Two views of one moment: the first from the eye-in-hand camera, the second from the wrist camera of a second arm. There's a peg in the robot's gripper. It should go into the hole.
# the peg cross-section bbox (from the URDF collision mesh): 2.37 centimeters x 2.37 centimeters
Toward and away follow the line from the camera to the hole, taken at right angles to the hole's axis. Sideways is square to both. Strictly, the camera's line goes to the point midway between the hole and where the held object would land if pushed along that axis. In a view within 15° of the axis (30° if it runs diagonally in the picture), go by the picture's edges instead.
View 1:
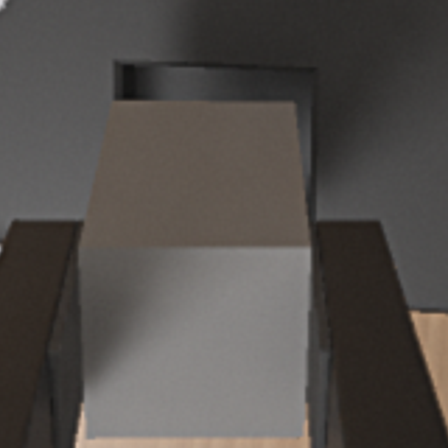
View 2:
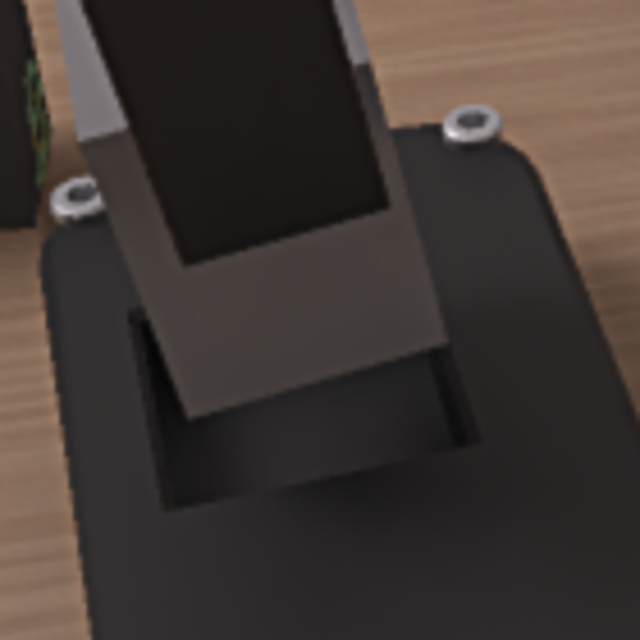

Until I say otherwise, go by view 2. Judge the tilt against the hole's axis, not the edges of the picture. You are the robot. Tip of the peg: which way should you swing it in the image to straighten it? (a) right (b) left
b

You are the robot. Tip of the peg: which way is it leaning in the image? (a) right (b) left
a

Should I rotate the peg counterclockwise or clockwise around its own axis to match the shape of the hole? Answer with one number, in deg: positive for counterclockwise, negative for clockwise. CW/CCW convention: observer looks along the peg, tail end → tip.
+1

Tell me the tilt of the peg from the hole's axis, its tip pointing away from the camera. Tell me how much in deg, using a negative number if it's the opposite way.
+8

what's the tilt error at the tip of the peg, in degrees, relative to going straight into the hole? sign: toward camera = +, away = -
-8°
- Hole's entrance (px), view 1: [214, 161]
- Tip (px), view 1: [203, 182]
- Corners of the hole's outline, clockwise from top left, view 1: [120, 66], [311, 74], [307, 255], [122, 245]
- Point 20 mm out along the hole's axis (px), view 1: [191, 216]
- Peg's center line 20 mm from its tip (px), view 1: [199, 264]
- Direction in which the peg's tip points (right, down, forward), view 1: [-0.04, -0.34, 0.94]
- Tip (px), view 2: [296, 285]
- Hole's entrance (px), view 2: [298, 374]
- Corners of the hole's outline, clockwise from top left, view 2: [137, 314], [411, 259], [469, 438], [172, 502]
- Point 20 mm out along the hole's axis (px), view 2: [274, 208]
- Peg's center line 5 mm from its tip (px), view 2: [284, 250]
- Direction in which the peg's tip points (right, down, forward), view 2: [0.10, 0.70, 0.71]
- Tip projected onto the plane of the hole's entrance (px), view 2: [309, 372]
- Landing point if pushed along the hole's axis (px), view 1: [215, 155]
